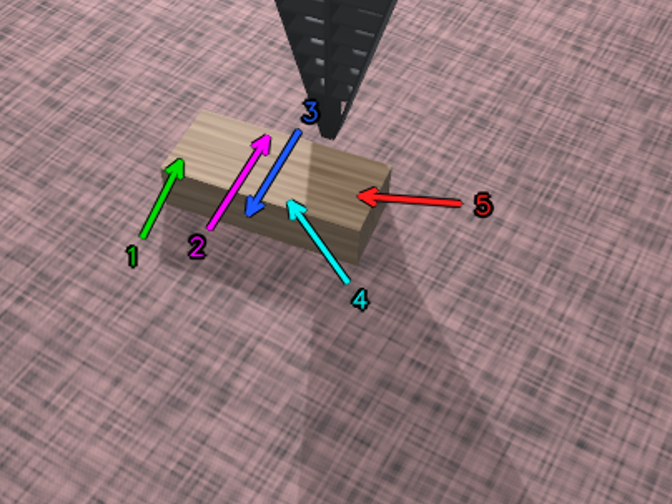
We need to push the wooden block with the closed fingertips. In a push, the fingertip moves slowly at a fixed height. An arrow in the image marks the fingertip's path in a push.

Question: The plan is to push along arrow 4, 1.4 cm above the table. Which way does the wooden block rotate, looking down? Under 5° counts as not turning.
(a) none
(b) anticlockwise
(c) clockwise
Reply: b
